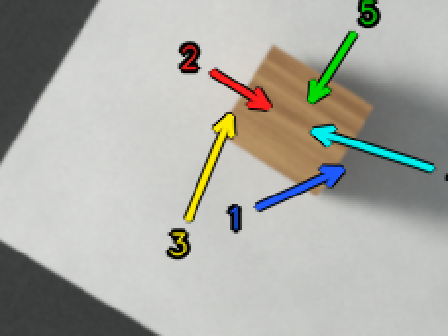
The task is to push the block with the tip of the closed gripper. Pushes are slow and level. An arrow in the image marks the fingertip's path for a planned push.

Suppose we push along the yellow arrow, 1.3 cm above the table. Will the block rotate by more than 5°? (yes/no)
yes
